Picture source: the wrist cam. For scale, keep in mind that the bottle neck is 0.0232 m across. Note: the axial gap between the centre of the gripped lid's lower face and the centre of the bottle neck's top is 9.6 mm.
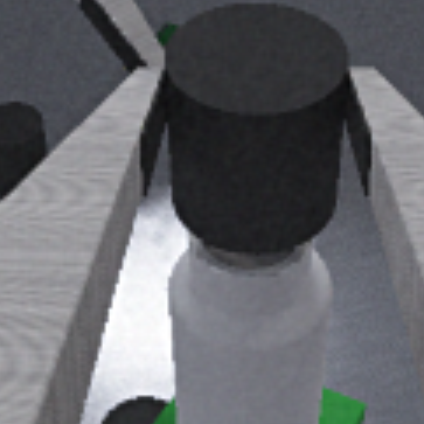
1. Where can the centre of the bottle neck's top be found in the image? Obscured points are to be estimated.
[250, 230]
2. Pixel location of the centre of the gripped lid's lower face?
[254, 194]
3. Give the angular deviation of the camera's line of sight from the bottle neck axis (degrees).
43
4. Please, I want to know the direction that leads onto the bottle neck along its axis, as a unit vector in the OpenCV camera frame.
[-0.01, 0.85, 0.52]
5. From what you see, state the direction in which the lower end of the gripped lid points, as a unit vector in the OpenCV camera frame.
[-0.01, 0.85, 0.52]
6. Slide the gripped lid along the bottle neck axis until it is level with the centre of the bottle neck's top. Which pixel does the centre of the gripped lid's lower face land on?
[253, 231]
